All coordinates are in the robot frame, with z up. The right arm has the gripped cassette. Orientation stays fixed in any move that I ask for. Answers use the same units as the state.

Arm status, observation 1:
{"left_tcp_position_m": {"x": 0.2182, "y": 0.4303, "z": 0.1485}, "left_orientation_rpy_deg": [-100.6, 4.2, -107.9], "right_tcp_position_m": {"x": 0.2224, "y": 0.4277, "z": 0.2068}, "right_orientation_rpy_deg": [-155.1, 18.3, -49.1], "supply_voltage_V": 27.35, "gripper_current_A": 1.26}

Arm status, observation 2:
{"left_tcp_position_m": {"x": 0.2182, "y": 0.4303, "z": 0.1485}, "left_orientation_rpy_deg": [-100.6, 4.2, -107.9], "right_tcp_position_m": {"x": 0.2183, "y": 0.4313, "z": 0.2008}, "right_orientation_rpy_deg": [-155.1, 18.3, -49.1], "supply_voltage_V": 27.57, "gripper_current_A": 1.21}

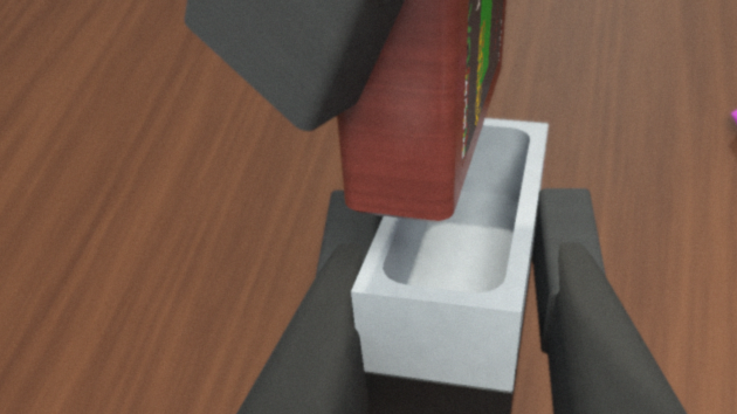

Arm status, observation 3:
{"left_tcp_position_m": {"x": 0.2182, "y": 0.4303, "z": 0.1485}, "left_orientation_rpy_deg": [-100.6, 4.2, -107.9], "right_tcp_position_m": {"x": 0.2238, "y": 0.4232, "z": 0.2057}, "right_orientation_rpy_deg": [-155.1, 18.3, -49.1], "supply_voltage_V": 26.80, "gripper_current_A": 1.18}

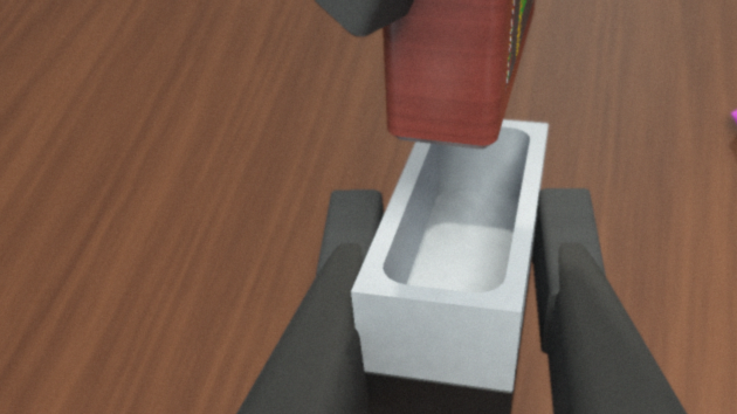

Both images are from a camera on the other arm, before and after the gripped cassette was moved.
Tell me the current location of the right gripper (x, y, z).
{"x": 0.2238, "y": 0.4232, "z": 0.2057}
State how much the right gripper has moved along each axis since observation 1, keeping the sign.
{"x": 0.0014, "y": -0.0045, "z": -0.0011}
